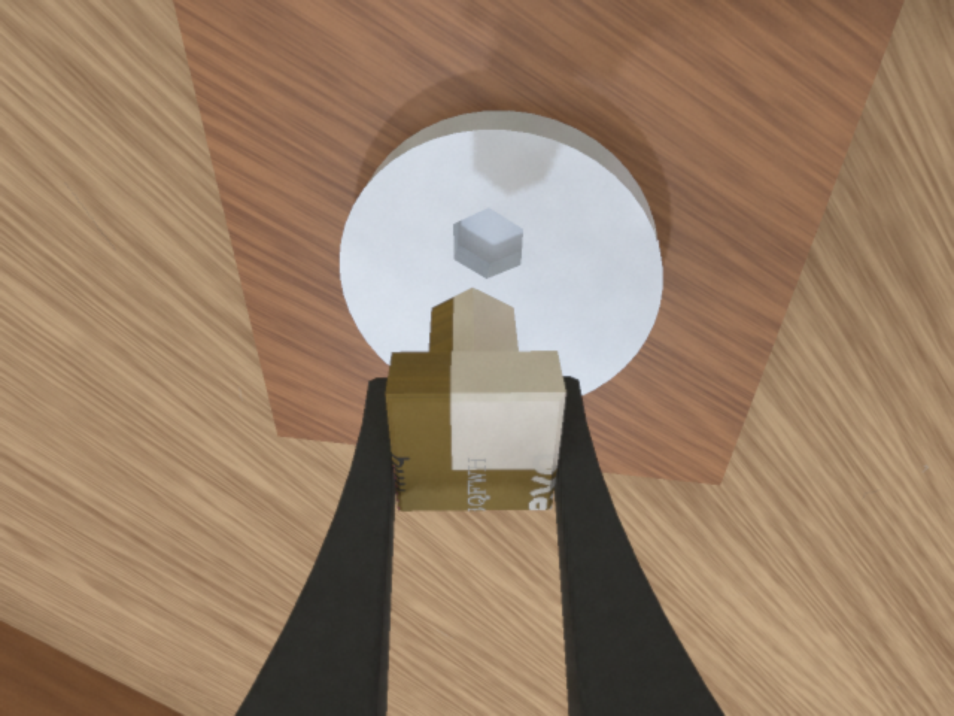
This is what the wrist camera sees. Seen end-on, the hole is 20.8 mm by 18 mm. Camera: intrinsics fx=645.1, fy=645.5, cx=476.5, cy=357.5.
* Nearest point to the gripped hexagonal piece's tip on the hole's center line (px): [469, 319]

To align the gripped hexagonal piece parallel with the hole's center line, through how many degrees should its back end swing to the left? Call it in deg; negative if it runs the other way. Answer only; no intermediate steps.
8

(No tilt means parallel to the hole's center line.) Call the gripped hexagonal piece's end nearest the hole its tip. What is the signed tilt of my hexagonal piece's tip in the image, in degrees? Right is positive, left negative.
-8°

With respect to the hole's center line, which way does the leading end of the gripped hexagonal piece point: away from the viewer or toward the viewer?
Away

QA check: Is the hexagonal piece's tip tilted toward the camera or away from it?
The tip is tilted 2° away from the camera.
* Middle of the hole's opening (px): [487, 244]
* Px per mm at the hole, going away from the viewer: 3.4
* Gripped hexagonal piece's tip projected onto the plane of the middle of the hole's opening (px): [490, 248]

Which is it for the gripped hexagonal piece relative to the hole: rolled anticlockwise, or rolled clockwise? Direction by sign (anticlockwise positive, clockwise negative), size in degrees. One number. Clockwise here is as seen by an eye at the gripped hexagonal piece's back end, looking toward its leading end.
1
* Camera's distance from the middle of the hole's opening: 17.1 cm

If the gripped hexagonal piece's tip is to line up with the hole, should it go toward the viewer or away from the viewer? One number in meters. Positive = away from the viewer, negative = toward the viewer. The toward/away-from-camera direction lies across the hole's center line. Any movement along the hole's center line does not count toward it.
-0.0010
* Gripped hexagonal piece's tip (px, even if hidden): [472, 323]
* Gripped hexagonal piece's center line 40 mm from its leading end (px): [475, 457]
